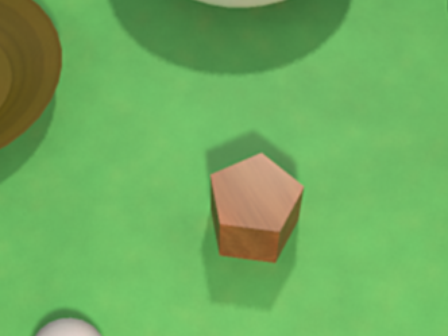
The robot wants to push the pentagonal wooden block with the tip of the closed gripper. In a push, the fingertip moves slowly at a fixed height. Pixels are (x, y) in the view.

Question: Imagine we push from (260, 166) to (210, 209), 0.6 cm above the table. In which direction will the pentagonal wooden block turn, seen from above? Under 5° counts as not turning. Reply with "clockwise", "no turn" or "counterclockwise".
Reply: counterclockwise
